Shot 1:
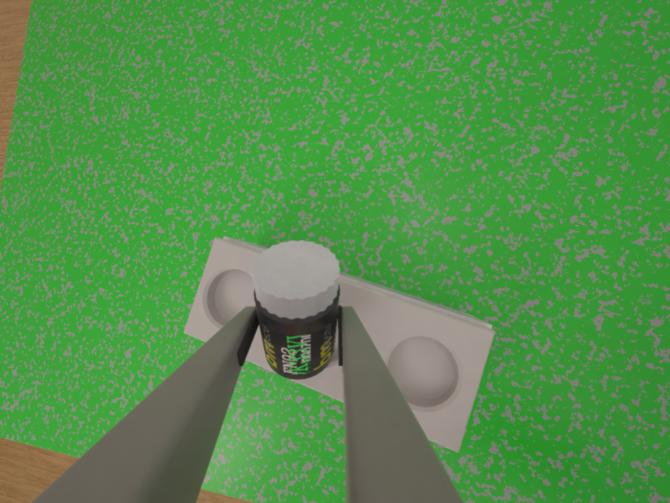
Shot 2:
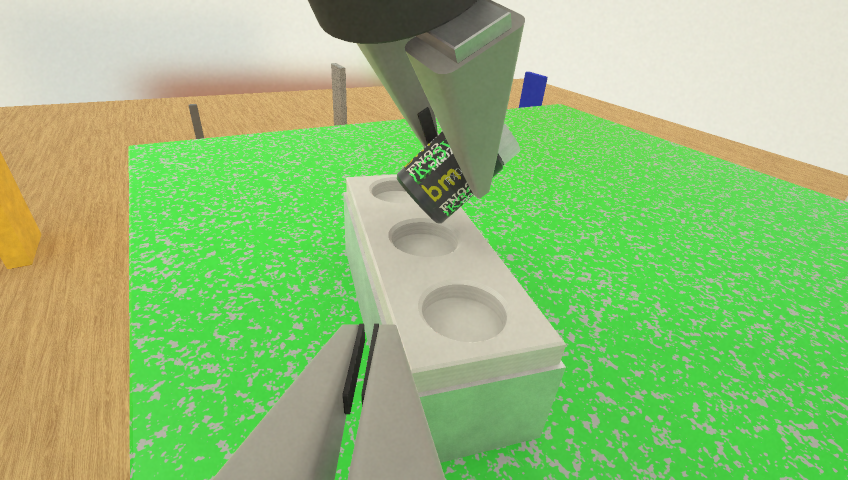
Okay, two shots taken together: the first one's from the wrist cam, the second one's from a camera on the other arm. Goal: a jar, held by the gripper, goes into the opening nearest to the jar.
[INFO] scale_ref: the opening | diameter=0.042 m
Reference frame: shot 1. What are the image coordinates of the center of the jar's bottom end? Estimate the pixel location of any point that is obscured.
x=300, y=347

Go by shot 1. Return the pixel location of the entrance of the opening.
x=319, y=332

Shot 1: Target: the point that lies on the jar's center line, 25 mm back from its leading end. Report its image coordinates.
x=299, y=320

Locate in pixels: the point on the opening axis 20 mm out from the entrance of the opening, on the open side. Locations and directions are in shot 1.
x=310, y=339

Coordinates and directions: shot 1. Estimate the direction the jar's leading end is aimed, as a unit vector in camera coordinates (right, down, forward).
[-0.05, 0.78, 0.63]

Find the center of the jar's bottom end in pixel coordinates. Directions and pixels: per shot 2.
x=417, y=200

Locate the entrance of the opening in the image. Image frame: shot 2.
x=425, y=236

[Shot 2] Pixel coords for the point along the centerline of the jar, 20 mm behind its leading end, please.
x=442, y=177

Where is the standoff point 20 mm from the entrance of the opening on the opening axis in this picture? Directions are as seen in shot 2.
x=427, y=207

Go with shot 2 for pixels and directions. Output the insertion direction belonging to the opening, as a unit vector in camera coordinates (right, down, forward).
[-0.07, 0.84, 0.53]

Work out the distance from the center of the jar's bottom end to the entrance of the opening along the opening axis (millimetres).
23.1 mm

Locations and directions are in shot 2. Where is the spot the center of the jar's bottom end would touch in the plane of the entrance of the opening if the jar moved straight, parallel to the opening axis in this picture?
x=414, y=233

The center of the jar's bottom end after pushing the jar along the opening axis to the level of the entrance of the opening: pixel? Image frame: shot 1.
x=311, y=338

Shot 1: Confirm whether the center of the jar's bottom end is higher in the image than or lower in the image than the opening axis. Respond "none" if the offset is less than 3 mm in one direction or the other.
lower

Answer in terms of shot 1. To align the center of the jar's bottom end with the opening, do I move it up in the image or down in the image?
up

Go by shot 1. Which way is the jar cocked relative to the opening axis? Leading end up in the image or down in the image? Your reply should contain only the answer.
down

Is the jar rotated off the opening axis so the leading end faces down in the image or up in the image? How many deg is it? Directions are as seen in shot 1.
down, 46°

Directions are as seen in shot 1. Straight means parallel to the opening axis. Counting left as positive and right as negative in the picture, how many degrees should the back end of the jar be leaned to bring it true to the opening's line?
11°

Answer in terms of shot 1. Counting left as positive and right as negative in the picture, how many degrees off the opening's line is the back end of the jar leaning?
-11°

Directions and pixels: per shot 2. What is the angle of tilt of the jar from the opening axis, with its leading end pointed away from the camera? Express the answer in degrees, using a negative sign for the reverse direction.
-22

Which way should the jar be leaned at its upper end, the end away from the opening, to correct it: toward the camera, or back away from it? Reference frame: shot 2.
Toward the camera
